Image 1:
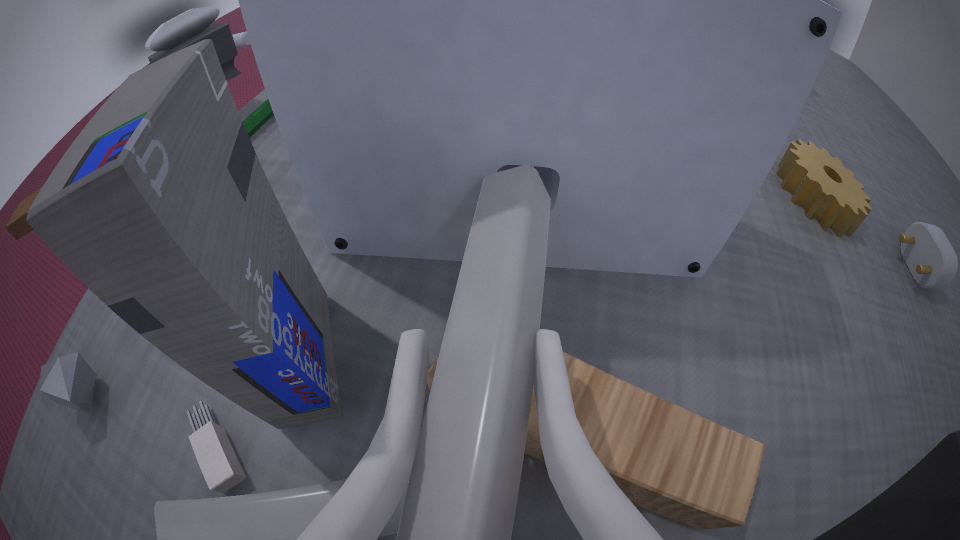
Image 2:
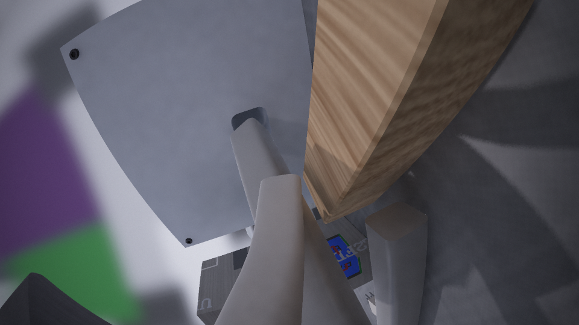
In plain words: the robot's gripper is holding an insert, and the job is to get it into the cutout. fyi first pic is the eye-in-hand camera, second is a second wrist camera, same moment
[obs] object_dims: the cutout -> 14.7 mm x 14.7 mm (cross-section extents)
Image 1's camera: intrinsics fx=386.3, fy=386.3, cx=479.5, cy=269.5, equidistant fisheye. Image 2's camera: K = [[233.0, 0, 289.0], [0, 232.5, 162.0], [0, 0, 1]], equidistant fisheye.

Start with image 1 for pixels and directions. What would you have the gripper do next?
Tilt the insert's tail end 5° right, pivoting on its tip. Turn it 27° clockwise, as seen from its tail end. Move the insert 2.1 mm right and 2.0 mm farther from the camera. Then push it straight in.

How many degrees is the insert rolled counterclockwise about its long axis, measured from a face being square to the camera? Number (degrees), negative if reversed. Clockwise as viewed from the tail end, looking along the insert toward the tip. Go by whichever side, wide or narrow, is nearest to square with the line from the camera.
30

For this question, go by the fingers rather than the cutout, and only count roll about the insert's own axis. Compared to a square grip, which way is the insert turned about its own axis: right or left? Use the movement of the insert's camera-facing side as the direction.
Left

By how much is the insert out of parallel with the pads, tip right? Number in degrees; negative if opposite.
10
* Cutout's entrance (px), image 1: (526, 190)
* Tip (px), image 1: (517, 191)
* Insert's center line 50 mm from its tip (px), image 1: (479, 412)
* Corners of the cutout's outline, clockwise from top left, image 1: (496, 163), (562, 168), (553, 214), (494, 210)
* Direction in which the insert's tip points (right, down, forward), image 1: [0.17, -0.79, 0.59]
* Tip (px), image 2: (250, 135)
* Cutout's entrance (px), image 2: (251, 126)
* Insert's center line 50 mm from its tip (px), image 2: (295, 244)
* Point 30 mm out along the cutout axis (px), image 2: (271, 170)
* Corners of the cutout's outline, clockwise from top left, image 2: (228, 116), (265, 104), (272, 135), (239, 147)
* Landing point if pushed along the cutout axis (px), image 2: (248, 132)
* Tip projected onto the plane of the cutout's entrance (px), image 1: (517, 183)

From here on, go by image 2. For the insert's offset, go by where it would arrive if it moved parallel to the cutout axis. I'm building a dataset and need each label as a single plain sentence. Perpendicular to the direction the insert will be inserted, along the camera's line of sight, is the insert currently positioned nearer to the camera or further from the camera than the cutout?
It is positioned further from the camera.

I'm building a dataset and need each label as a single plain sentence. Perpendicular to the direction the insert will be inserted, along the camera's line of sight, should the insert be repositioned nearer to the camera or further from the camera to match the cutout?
It should be repositioned nearer to the camera.
